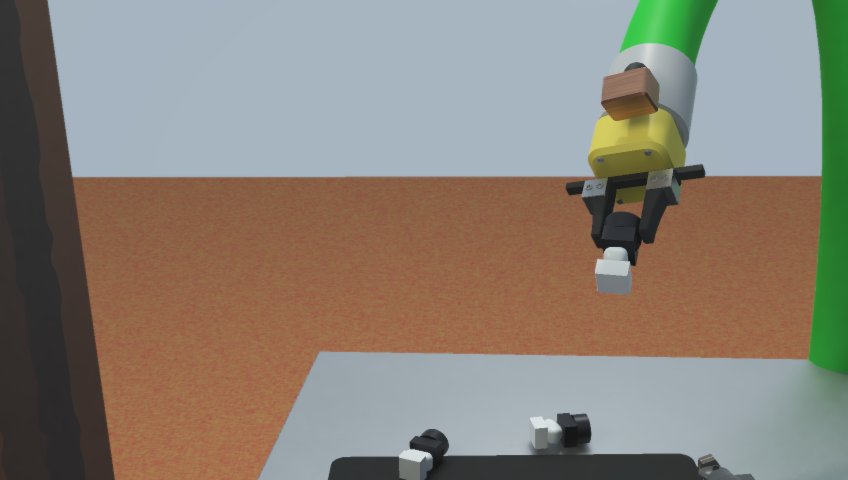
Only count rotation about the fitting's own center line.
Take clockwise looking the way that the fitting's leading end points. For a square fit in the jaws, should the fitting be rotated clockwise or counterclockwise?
Clockwise
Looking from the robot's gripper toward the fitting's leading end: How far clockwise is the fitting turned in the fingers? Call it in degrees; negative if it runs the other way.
-14
